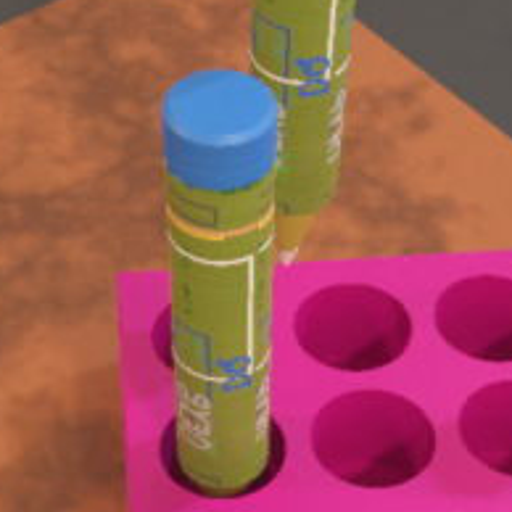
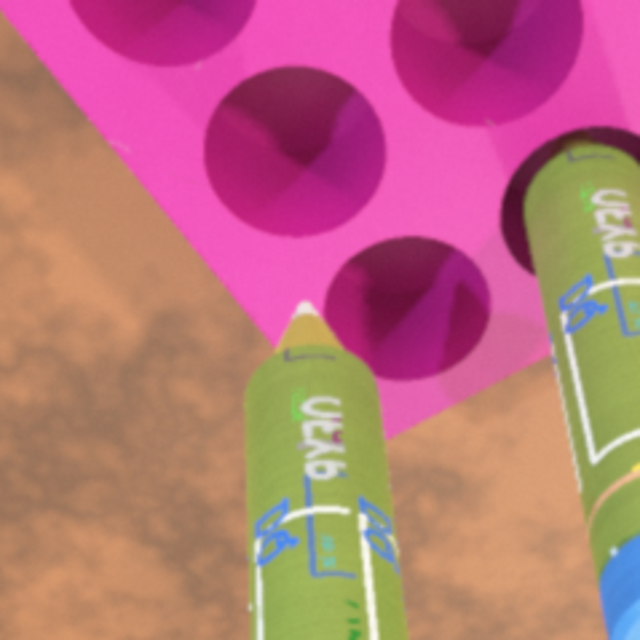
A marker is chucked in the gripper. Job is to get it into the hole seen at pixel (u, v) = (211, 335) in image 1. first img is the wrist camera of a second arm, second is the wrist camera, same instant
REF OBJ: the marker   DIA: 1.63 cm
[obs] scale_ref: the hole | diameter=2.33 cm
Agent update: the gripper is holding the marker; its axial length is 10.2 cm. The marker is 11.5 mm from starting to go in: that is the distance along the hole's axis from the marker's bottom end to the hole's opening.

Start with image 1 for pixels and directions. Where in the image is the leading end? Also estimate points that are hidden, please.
(286, 261)
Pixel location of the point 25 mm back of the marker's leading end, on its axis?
(292, 165)
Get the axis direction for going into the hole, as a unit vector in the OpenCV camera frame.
[-0.02, 0.61, 0.79]
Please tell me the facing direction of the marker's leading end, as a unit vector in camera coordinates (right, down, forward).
[-0.04, 0.59, 0.81]
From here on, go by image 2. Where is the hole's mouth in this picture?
(407, 311)
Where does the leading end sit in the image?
(305, 307)
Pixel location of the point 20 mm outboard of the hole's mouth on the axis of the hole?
(416, 401)
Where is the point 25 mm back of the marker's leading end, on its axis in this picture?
(313, 424)
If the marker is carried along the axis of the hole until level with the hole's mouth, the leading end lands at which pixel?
(303, 257)
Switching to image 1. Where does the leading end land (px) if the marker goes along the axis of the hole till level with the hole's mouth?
(284, 303)
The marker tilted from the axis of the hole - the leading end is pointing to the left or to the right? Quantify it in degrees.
1° left
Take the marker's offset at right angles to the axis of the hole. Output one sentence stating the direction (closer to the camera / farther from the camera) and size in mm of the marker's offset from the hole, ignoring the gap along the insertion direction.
The marker is 8.6 mm farther from the camera.
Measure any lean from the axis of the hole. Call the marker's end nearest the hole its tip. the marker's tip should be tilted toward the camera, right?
yes
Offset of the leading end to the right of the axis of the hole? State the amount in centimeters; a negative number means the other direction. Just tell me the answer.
1.42
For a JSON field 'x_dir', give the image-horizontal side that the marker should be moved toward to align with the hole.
left
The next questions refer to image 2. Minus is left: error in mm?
-13.5 mm
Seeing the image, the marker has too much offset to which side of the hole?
The left
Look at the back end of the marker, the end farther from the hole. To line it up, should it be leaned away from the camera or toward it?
Away
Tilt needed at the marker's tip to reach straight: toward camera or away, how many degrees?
Toward, 2°
